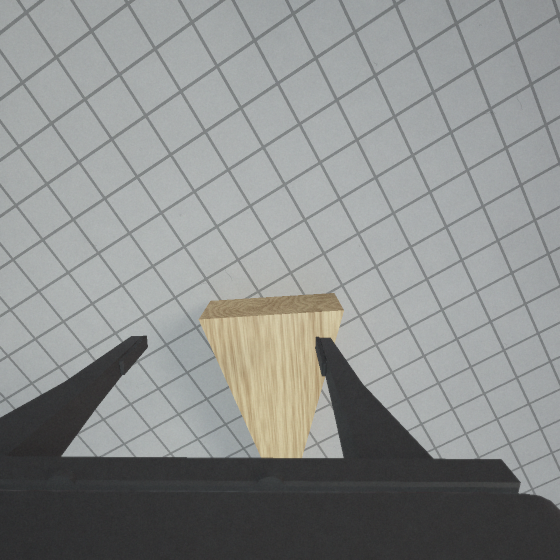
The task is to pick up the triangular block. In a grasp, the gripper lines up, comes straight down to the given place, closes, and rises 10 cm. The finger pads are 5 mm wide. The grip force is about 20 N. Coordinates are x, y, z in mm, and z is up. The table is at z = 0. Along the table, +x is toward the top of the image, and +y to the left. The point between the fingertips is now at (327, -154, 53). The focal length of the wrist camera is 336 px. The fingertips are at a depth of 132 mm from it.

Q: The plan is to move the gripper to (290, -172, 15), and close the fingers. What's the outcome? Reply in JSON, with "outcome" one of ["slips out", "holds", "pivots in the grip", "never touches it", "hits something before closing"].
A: {"outcome": "holds"}

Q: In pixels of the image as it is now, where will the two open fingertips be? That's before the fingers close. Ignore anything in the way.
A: (217, 375) and (341, 376)

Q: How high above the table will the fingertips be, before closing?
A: 15 mm

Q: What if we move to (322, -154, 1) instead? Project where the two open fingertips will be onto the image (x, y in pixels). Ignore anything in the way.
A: (184, 310) and (305, 311)

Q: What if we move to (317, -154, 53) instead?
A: (150, 364) and (314, 365)
